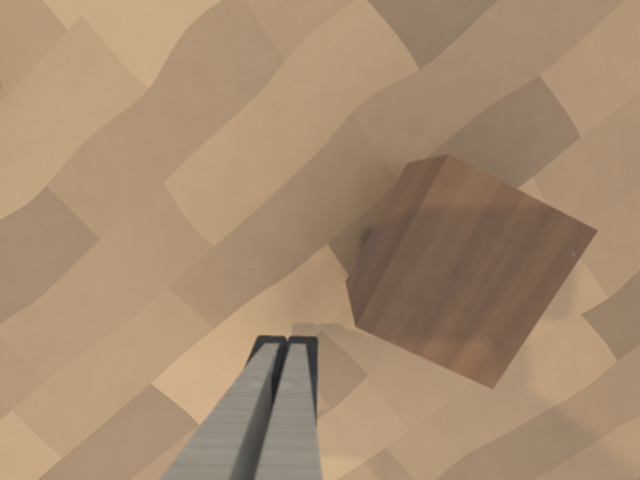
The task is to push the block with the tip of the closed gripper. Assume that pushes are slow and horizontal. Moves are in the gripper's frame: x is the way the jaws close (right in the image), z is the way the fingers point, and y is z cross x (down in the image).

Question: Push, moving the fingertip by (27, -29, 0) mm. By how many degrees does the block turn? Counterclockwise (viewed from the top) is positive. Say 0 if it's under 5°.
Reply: -21

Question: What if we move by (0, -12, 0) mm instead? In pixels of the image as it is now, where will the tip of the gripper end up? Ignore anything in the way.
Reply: (287, 327)

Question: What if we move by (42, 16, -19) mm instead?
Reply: (443, 464)

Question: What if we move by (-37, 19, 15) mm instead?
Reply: (191, 384)

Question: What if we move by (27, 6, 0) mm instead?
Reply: (372, 382)

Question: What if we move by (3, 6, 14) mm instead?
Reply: (299, 355)

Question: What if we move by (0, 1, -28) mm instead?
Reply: (273, 439)
